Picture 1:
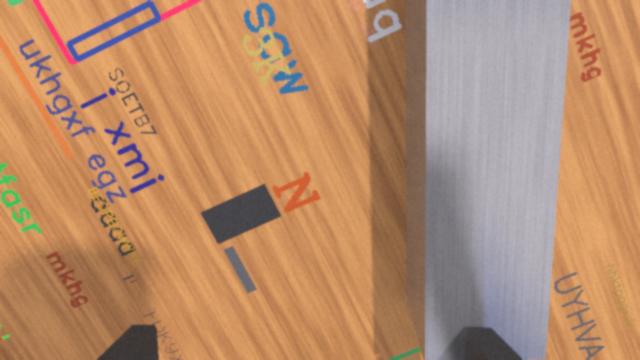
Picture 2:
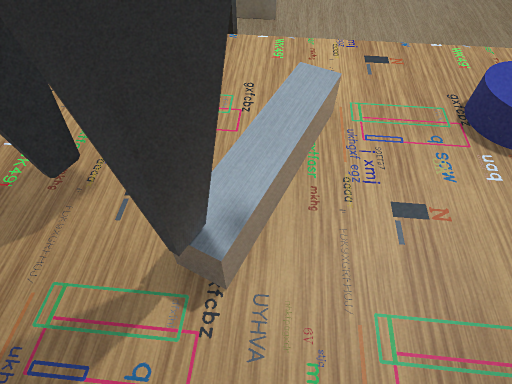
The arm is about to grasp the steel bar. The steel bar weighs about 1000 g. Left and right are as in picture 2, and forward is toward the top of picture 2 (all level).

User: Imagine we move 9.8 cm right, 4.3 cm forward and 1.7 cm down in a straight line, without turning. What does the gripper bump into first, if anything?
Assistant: The steel bar
